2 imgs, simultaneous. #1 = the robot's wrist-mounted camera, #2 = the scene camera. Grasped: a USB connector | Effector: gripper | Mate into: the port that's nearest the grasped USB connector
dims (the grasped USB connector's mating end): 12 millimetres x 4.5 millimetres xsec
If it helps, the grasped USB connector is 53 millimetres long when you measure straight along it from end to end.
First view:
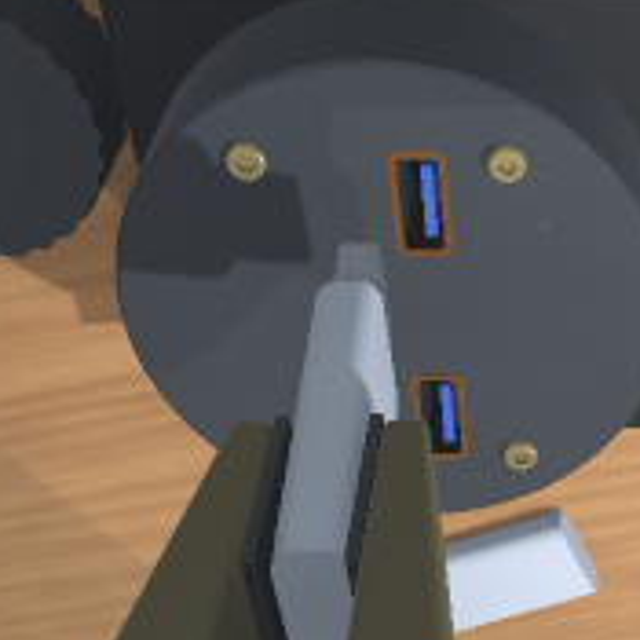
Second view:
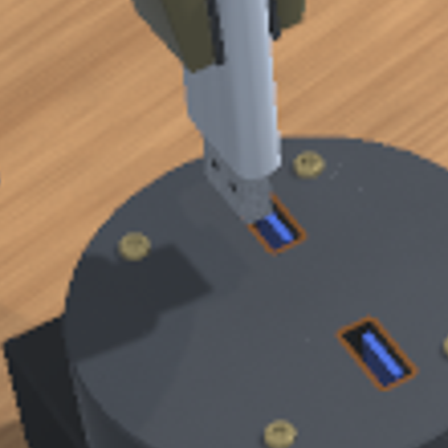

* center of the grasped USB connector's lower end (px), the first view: (366, 285)
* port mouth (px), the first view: (420, 204)
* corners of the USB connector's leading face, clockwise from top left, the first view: (339, 242), (379, 241), (392, 327), (354, 328)
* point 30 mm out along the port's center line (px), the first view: (396, 353)
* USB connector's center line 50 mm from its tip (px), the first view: (326, 598)
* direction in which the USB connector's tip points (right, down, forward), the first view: [-0.07, -0.68, 0.73]
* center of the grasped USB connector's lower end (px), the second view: (239, 196)
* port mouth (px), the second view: (268, 219)
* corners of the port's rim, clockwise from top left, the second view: (233, 201), (262, 187), (302, 237), (273, 251)
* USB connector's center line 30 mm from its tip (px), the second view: (225, 50)
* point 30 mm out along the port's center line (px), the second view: (247, 79)
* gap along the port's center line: 0.0117 m
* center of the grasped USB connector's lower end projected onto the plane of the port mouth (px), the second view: (248, 249)
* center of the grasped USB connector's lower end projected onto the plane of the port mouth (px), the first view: (377, 231)
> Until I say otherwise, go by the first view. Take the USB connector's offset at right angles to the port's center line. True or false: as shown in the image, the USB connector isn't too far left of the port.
False
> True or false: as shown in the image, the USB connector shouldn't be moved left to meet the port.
True
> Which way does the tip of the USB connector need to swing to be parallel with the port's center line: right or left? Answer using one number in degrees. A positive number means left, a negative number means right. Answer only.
-2
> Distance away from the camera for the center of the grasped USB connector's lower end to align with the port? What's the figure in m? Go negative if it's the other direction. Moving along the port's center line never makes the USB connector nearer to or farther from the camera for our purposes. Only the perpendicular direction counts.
-0.0050
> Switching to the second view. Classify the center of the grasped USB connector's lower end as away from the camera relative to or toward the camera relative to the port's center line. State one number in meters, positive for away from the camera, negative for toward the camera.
-0.0057
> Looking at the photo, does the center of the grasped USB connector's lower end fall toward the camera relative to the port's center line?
yes
